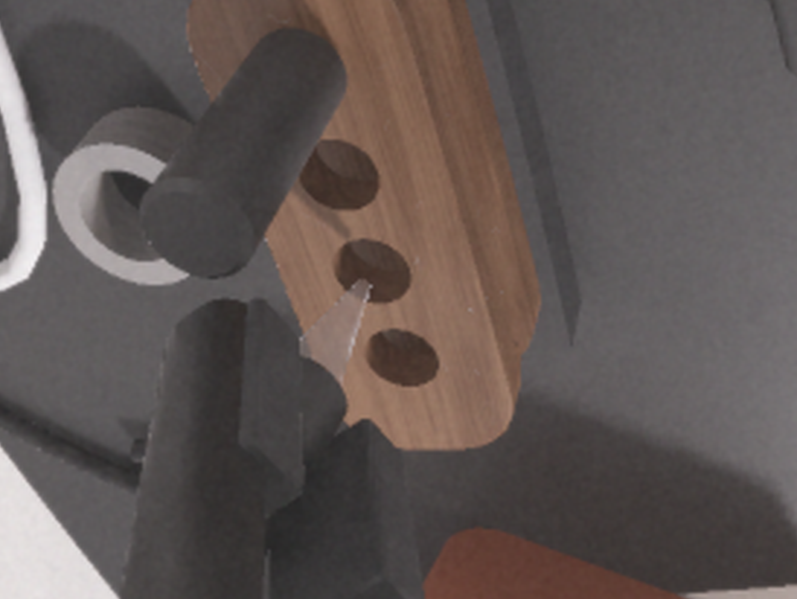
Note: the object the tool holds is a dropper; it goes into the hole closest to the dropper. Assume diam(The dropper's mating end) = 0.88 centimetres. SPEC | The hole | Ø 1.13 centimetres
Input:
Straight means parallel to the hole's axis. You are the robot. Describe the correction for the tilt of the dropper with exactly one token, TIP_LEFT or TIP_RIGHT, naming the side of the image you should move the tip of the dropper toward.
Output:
TIP_LEFT
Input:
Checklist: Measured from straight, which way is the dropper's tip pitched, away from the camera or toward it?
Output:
The tip is pitched 8° toward the camera.
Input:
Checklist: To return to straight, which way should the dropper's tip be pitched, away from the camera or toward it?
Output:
The tip should be pitched 8° away from the camera.
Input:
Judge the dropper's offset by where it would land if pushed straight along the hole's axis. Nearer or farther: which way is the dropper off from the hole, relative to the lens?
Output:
Nearer
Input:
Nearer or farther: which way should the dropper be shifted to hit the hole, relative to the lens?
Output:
Farther
